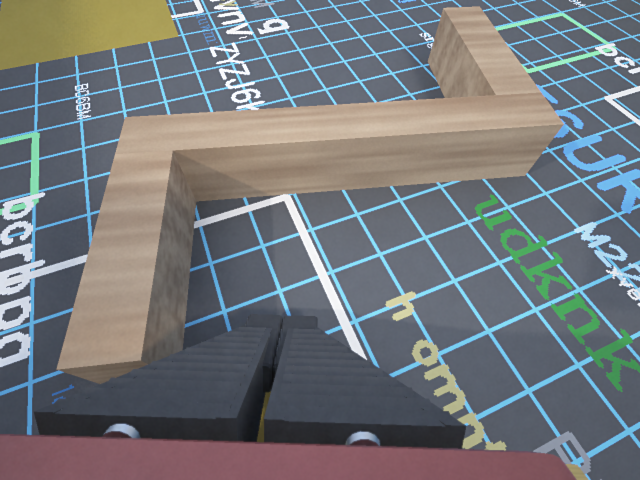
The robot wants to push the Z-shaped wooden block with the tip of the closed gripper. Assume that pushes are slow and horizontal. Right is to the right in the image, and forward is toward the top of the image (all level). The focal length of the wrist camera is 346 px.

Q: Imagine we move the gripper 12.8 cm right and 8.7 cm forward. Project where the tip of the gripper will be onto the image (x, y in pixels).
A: (590, 130)

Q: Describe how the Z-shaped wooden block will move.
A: It slides along with almost no turn.
